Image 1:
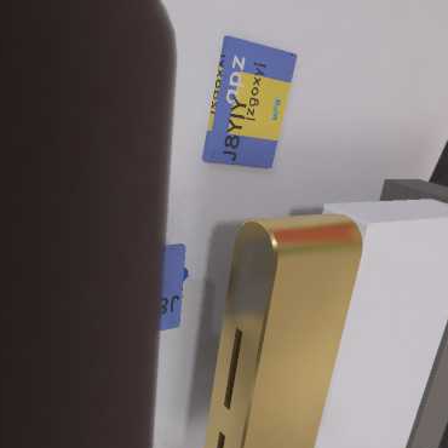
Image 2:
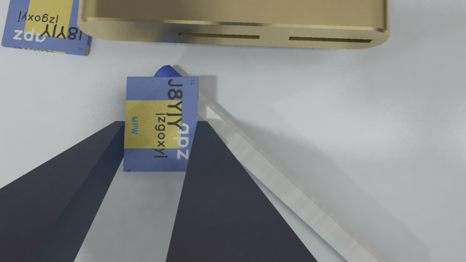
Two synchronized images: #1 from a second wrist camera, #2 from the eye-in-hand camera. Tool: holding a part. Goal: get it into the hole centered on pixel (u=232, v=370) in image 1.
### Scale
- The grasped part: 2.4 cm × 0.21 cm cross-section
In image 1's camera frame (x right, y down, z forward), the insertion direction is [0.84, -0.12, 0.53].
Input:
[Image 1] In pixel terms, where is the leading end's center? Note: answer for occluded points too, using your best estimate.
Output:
(181, 286)
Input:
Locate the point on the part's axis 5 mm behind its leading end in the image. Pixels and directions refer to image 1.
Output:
(164, 289)
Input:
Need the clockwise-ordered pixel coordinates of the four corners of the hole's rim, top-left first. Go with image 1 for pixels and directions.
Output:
(236, 327), (242, 332), (229, 410), (223, 405)
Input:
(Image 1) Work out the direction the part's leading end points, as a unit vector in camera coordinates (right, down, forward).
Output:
[0.84, -0.15, 0.52]
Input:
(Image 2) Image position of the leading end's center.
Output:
(162, 77)
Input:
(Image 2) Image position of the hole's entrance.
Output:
(218, 35)
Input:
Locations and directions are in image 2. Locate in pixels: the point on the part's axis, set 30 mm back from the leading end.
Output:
(160, 165)
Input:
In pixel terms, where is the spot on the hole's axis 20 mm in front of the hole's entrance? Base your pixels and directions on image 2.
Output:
(215, 100)
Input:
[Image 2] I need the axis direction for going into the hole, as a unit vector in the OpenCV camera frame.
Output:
[0.04, -0.99, 0.14]
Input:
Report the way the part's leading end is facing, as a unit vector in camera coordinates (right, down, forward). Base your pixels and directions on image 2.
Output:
[0.00, -0.99, 0.14]
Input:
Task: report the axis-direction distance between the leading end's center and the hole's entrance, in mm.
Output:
9.1 mm
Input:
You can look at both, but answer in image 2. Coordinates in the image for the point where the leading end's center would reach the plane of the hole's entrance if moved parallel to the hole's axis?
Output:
(164, 51)
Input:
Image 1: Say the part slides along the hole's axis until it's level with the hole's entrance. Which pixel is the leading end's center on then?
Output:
(209, 282)
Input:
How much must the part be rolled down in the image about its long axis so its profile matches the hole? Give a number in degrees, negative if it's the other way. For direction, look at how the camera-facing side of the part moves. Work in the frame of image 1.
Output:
0
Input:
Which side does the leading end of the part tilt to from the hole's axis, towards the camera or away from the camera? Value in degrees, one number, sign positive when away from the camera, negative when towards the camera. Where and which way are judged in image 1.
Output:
-1
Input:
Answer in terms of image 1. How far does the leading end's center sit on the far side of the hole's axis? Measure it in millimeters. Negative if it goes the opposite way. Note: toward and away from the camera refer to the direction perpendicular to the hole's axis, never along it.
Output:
+3.6
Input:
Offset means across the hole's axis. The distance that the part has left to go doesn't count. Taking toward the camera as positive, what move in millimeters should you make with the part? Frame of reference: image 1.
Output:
3.6 mm
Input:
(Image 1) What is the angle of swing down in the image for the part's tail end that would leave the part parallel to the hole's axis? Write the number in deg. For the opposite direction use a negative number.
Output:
-2
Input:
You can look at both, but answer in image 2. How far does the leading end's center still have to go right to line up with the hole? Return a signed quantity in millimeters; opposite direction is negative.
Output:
+17.0
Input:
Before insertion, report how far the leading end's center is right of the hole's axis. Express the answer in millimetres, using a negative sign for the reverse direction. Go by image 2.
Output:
-17.0
